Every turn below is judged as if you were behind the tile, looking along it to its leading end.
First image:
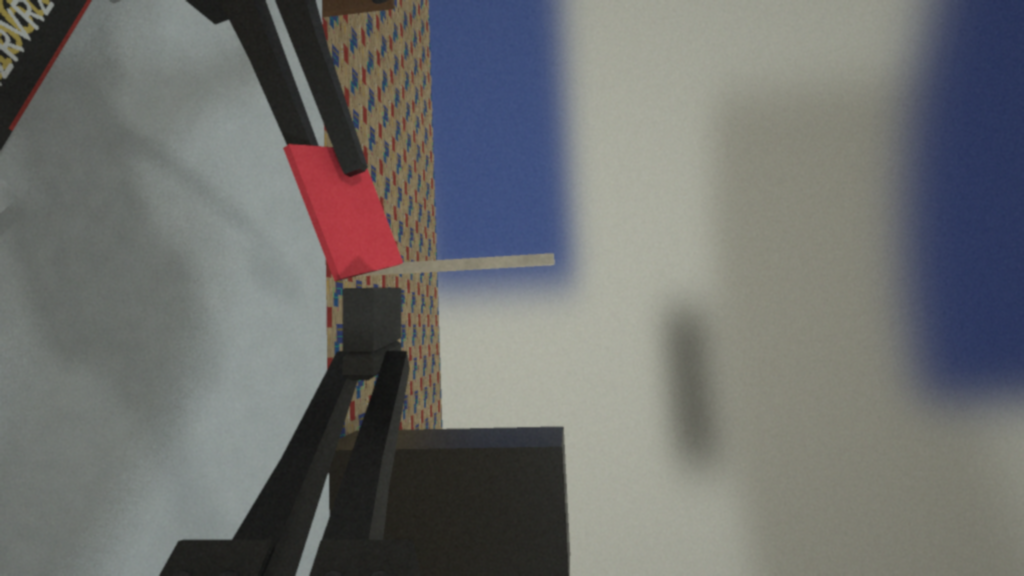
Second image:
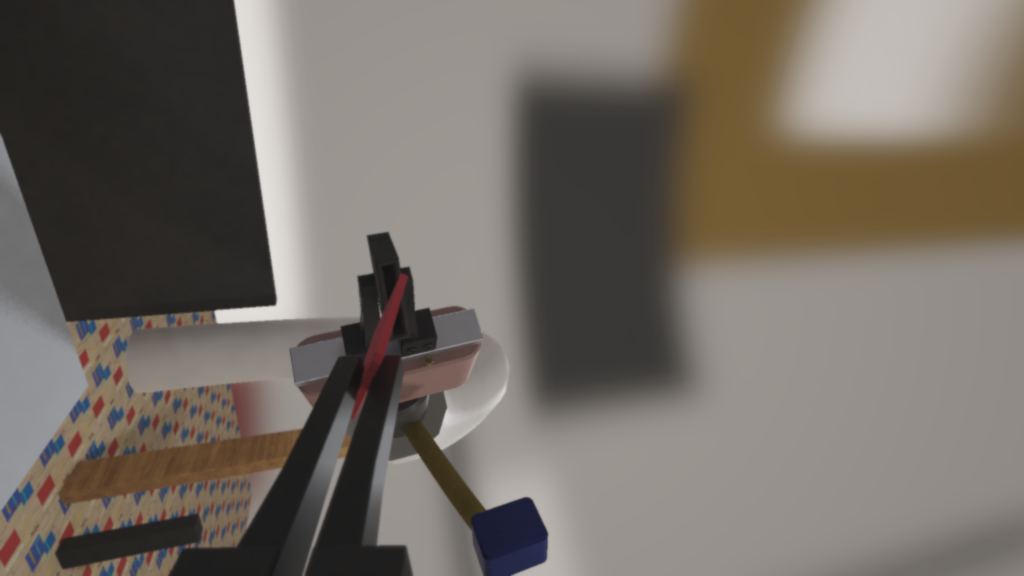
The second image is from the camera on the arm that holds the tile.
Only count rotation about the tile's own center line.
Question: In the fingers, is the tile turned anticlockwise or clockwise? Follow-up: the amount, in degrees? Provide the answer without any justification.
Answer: 27° clockwise
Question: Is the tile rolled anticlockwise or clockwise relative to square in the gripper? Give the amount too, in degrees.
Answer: 27° clockwise
